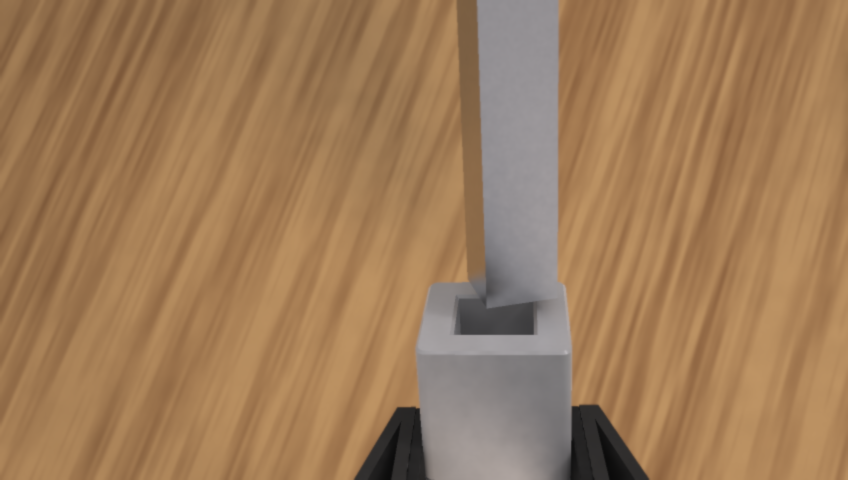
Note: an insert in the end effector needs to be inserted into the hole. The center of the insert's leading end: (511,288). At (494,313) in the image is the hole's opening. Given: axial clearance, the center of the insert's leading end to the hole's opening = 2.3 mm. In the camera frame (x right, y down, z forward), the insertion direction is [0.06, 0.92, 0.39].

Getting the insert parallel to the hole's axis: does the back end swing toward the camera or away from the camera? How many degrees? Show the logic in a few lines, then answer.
If it were straight, the insert would be seen about 63° from end-on
It's seen about 65° from end-on
Its back end leans 65 - 63 = 2° away from the camera, so its tip points toward the camera
So: toward, 2°
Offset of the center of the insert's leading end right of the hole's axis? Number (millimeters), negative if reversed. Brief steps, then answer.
Tip at (511,288), hole at (494,313)
Gap along the axis ≈ 2.3 mm
Pushed straight in, it lands at (511,301)
Its miss has a component of 17.0 px right
Scale that way ≈ 6.43 px/mm
Offset = 17.0 / 6.43 = 2.6 mm
So: 2.6
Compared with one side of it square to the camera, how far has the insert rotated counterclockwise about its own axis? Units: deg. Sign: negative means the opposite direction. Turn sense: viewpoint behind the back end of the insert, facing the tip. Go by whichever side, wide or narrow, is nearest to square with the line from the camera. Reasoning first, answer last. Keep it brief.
Across its tip, its midline runs from (476,293) to (544,283)
Square to the camera, that would run from (475,288) to (547,287)
So it's rolled about 17° counterclockwise
So: 17
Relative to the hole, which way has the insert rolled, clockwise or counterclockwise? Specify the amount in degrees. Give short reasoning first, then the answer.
Across its tip, its midline runs from (476,293) to (544,283)
Matched to the hole, that would run from (475,288) to (547,288)
So it's rolled about 18° counterclockwise
So: counterclockwise, 18°
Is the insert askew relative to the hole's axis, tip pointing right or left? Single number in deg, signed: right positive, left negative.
0
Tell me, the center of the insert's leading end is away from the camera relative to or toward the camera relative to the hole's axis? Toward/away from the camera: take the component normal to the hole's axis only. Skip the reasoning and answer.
away
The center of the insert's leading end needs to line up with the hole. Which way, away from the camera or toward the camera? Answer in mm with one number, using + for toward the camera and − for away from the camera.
4.0
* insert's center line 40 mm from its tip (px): (506,28)
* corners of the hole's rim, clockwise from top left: (458,295), (533,295), (534,333), (453,333)
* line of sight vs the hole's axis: 61°
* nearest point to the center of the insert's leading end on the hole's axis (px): (494,300)
